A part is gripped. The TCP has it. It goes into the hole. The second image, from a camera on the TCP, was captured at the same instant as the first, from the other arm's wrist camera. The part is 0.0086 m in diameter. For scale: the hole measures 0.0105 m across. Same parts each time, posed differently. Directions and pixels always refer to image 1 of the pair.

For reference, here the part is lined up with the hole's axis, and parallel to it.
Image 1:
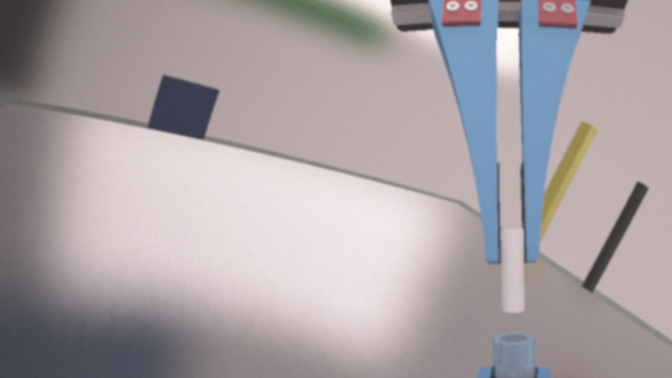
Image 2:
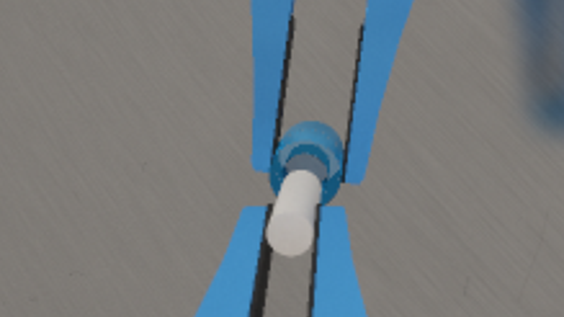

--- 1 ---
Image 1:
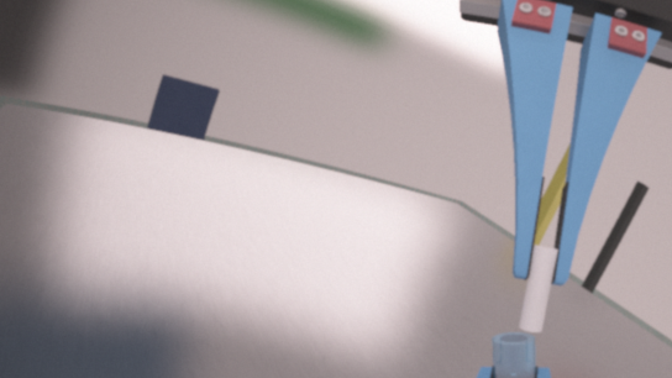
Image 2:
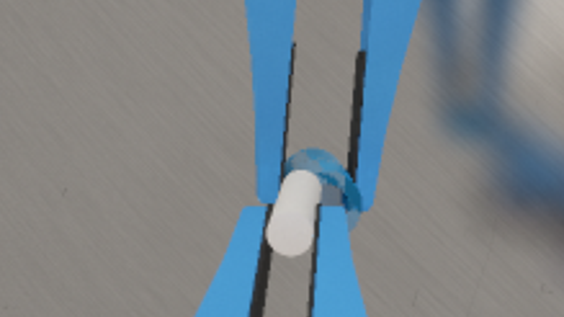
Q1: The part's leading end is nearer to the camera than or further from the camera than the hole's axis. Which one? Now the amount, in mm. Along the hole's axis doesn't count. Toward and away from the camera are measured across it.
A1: 5.5 mm nearer
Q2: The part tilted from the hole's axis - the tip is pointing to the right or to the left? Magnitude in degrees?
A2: 11.1° left
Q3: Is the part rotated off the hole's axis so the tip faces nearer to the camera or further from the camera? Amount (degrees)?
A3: 0.8° nearer
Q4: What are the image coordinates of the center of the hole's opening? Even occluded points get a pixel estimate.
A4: (513, 338)
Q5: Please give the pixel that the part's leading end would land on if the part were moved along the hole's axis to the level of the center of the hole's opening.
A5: (530, 342)
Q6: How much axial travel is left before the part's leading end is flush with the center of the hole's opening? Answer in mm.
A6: 5.3 mm

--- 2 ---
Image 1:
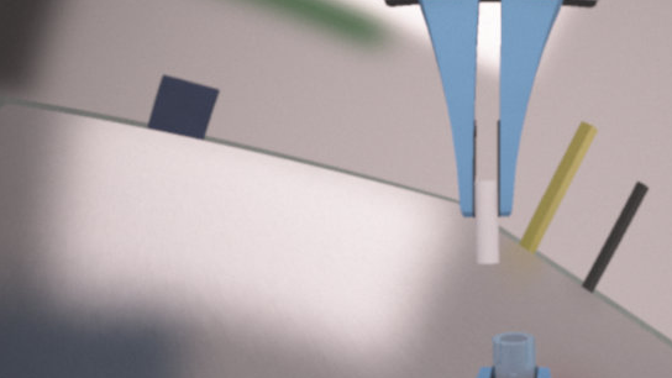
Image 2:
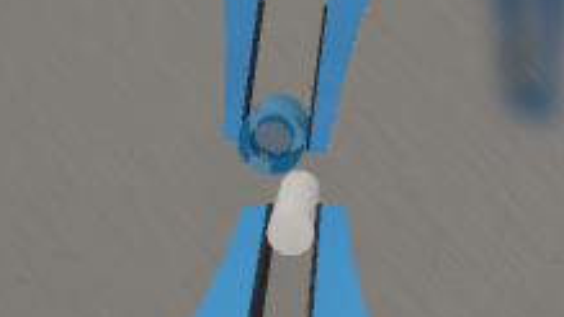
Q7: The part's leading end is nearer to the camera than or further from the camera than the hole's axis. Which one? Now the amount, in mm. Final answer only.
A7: 3.9 mm further
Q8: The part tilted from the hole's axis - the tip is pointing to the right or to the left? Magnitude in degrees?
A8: 0.5° right
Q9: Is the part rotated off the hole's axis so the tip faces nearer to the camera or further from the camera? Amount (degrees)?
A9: 0.3° further
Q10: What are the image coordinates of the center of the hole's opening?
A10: (513, 338)
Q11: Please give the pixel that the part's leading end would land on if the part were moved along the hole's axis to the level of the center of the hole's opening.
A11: (489, 335)
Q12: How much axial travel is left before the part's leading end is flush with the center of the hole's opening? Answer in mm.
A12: 29.4 mm

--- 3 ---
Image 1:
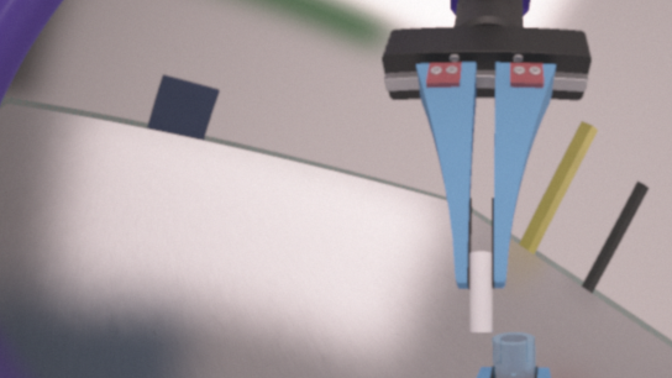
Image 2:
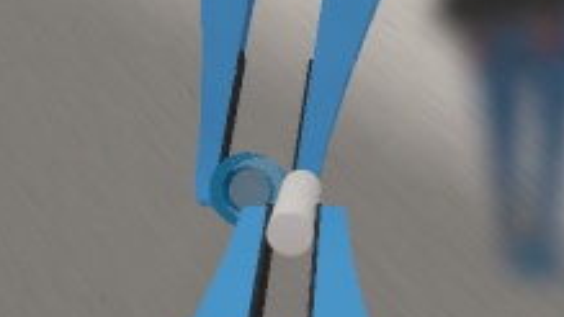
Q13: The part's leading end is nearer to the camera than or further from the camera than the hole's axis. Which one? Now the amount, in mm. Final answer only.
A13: 0.2 mm nearer
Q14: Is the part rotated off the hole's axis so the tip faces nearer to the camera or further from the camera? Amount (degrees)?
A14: 16.4° nearer
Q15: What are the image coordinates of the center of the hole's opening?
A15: (513, 338)
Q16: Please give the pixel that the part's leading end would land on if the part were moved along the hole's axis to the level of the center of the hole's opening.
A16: (481, 339)
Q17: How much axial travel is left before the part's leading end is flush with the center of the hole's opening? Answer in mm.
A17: 2.8 mm
